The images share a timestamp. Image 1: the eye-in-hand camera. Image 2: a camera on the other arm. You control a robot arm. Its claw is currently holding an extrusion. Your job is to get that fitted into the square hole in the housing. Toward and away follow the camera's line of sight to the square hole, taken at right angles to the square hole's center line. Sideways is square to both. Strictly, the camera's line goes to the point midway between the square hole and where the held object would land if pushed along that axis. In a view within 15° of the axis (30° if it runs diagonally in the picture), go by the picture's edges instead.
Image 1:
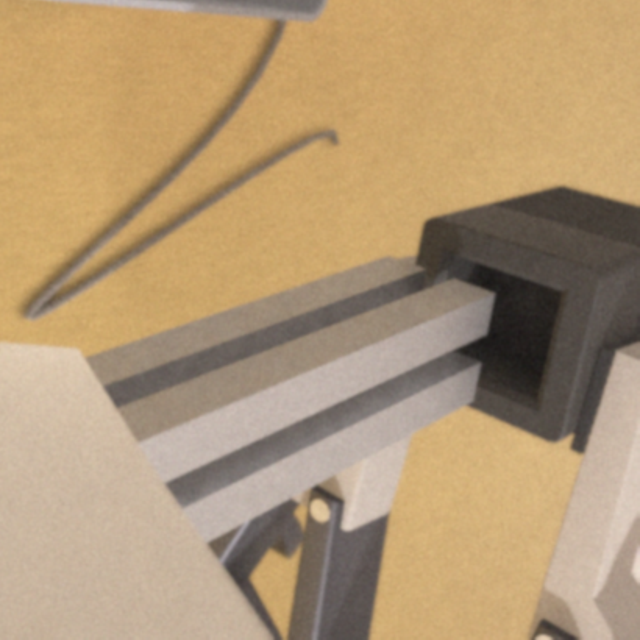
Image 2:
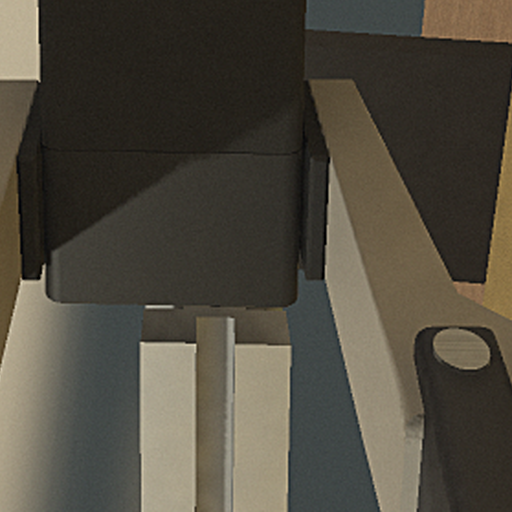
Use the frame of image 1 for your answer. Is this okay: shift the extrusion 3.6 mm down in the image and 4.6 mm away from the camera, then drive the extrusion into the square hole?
No. That move goes the wrong way. Shift the extrusion 3.6 mm down in the image and 4.6 mm toward the camera. Then slide it straight in.
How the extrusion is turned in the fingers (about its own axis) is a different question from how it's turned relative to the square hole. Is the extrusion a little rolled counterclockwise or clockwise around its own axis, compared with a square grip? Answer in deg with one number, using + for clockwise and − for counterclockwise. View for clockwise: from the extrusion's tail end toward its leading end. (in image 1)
0
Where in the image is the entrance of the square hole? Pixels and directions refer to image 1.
(489, 326)
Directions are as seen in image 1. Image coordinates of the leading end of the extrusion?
(429, 327)
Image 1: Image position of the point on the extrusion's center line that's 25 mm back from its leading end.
(347, 362)
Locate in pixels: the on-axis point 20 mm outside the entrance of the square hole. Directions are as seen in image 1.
(430, 350)
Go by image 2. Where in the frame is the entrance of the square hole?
(174, 233)
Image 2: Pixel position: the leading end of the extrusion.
(214, 298)
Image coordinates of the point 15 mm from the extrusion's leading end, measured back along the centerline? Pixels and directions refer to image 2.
(213, 392)
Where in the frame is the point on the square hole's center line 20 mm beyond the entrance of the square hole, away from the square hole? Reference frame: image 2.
(173, 357)
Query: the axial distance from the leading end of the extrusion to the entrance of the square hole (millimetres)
10.0
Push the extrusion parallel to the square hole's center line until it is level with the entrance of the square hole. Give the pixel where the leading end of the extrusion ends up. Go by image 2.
(215, 234)
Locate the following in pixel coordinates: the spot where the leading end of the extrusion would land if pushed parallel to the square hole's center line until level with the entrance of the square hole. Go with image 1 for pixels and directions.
(458, 316)
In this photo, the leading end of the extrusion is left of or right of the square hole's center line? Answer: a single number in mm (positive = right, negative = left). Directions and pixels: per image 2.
5.8
